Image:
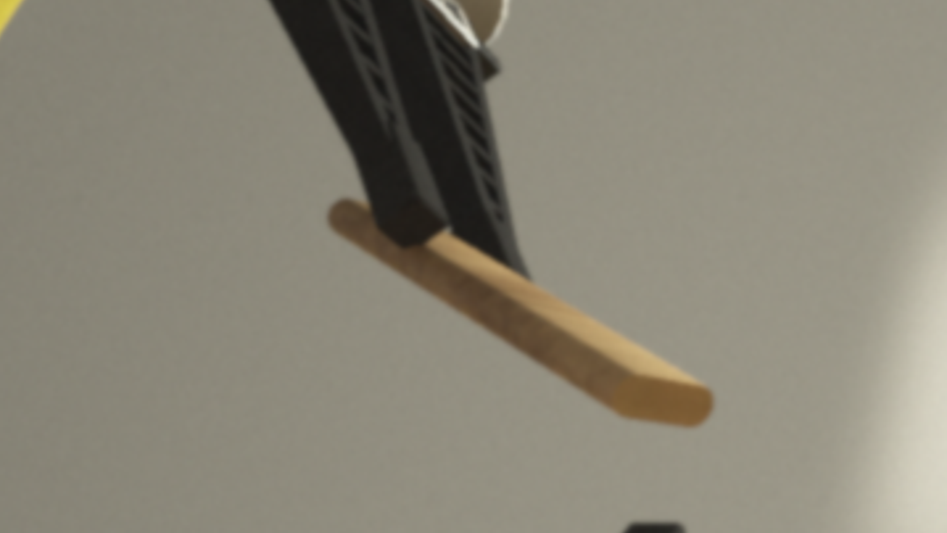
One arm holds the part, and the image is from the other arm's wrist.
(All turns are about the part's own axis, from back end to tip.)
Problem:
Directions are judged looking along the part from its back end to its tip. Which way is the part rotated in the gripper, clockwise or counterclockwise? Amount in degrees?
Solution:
clockwise, 26°
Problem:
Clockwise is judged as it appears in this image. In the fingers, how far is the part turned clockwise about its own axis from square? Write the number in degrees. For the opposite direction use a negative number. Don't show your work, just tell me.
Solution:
-26
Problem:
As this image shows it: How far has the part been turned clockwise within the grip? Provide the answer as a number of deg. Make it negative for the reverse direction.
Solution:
-26
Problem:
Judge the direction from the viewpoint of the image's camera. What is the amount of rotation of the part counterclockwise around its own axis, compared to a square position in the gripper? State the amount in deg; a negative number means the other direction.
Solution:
26
